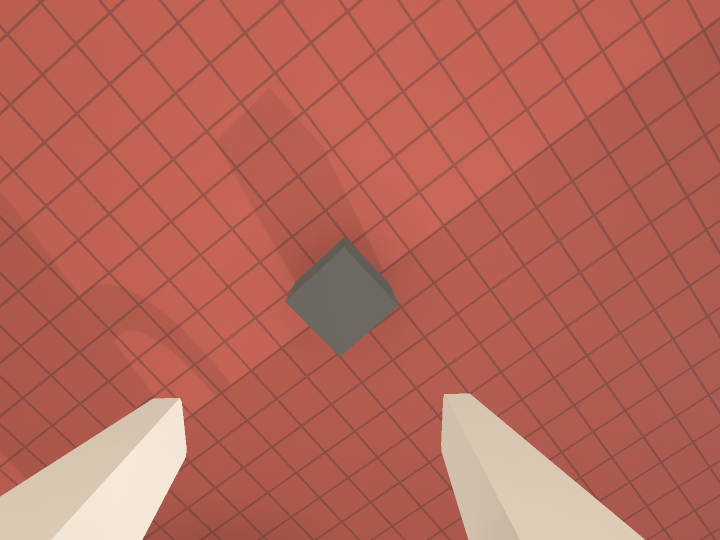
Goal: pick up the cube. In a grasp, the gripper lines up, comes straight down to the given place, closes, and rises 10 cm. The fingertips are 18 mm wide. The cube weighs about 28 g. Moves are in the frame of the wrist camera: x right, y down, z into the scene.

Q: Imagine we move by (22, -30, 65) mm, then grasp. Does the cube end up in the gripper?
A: No
